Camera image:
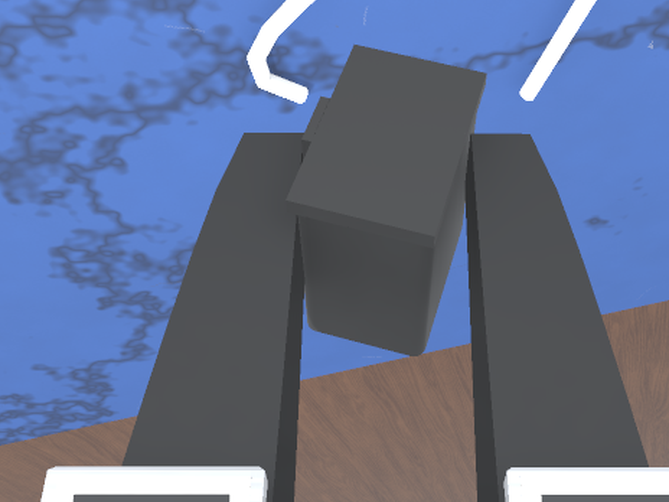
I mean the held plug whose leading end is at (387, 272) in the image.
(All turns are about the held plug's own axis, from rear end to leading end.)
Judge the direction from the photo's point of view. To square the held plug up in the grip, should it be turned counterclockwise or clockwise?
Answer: Counterclockwise
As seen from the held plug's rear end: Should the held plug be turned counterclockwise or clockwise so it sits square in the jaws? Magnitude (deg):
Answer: Counterclockwise, 16°
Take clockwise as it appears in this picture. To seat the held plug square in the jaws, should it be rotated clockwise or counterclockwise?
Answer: Counterclockwise
